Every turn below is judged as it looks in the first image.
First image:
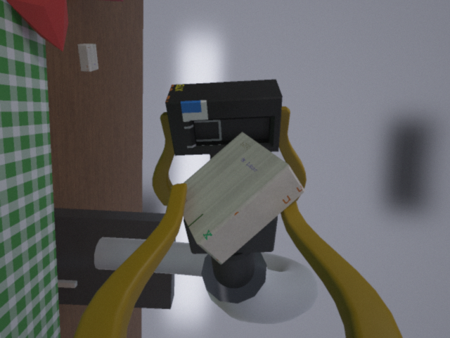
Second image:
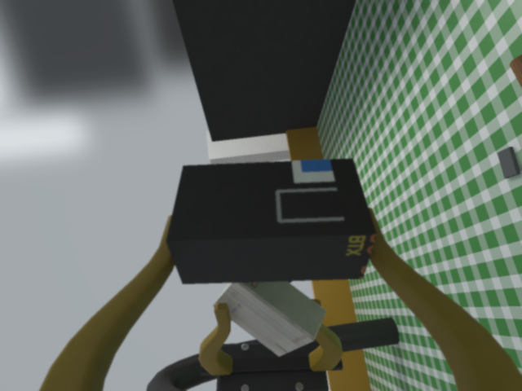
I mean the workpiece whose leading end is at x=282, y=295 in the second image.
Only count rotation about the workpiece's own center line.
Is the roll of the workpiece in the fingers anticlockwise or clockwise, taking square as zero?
anticlockwise

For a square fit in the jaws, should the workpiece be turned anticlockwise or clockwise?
clockwise

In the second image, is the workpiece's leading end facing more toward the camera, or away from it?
toward
